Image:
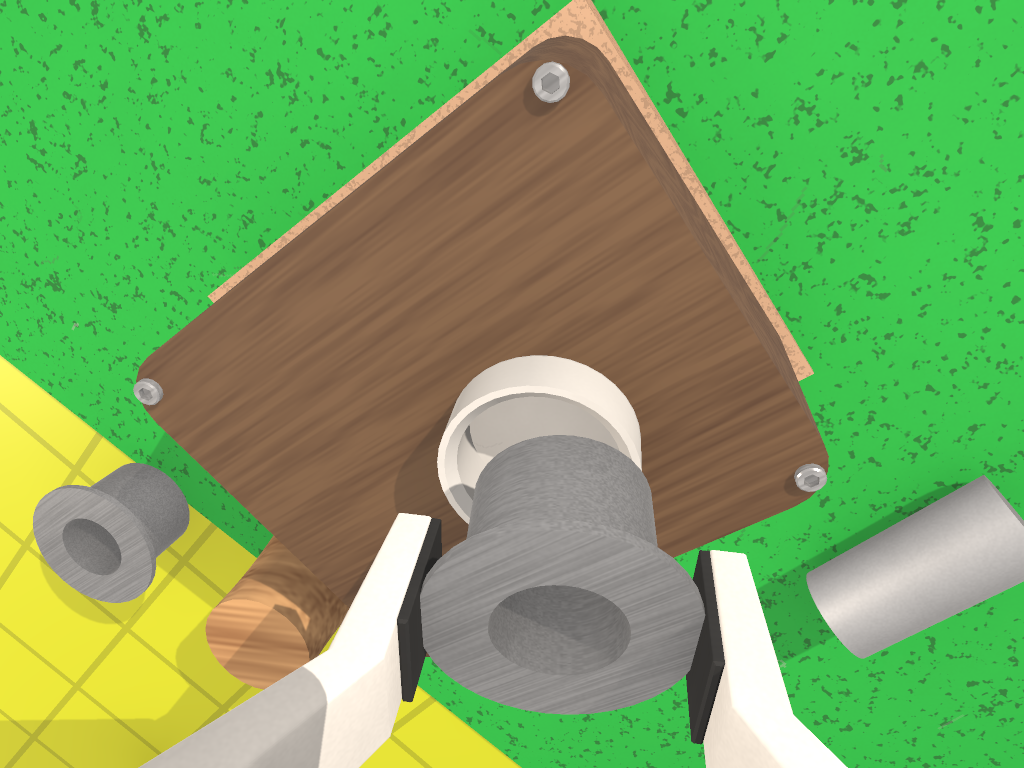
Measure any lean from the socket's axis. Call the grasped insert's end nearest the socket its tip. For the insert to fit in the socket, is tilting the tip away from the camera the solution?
Yes

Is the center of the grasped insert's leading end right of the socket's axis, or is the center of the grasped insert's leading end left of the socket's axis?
right

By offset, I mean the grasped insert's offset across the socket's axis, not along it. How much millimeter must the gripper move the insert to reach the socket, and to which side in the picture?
5 mm to the left

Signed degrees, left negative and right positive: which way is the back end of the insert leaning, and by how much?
+4°

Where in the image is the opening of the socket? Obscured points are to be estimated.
(537, 474)

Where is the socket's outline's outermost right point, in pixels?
(621, 488)

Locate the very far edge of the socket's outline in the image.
(529, 538)

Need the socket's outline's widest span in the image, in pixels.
169

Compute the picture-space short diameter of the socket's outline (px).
135

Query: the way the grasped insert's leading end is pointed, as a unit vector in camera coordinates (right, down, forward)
[0.08, -0.57, 0.82]

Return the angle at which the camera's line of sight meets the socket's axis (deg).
37

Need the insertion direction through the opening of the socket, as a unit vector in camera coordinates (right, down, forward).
[0.14, -0.49, 0.86]

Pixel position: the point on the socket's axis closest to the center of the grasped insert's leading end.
(532, 502)

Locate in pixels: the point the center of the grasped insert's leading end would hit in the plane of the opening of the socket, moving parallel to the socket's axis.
(565, 476)

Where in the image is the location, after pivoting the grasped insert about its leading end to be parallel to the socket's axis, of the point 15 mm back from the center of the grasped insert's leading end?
(554, 563)

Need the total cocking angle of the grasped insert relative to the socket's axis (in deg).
6
